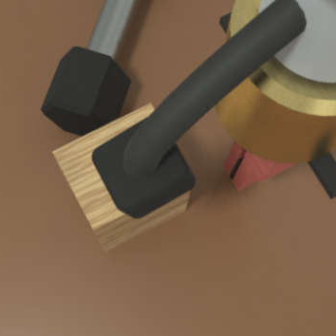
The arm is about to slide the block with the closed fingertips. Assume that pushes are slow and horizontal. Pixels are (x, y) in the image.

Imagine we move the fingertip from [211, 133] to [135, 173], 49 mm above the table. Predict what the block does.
It slides along with almost no turn.
